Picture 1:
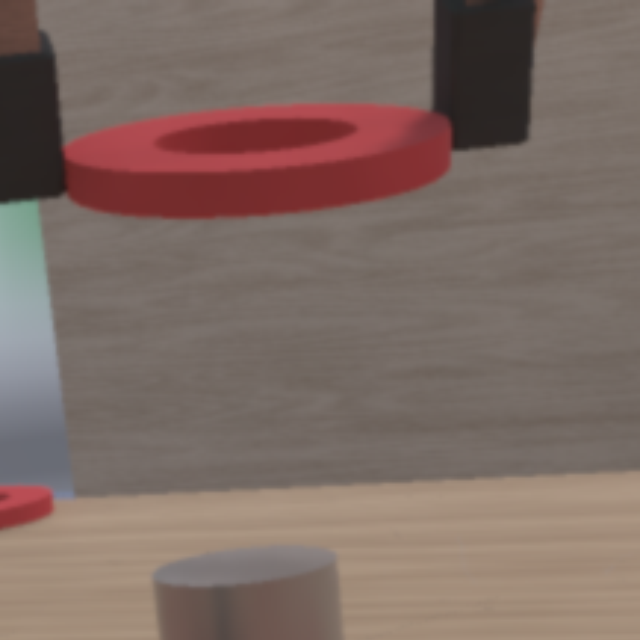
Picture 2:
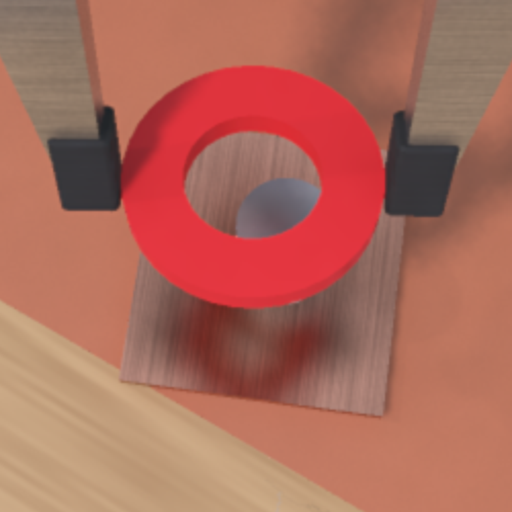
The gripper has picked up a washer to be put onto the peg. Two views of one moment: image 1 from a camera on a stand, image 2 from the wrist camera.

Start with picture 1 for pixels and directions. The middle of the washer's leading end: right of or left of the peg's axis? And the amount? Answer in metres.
Right, 0.006 m
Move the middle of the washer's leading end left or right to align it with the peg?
Left
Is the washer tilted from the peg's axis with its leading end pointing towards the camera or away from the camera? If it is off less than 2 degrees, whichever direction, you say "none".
Away
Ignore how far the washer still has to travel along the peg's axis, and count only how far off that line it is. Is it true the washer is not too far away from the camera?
No
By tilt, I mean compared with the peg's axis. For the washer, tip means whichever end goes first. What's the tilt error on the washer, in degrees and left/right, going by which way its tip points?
2° left
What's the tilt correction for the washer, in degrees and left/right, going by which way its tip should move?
2° right
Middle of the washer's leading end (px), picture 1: (257, 179)
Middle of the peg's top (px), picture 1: (244, 565)
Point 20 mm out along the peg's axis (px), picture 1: (224, 375)
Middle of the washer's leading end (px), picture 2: (253, 189)
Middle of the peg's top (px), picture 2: (286, 225)
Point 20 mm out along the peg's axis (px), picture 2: (290, 192)
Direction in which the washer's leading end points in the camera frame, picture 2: [0.00, 0.38, 0.93]
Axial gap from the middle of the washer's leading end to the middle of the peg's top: 0.039 m
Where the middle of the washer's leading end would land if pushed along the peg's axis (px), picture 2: (251, 256)
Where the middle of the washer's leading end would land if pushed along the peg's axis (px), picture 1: (293, 546)
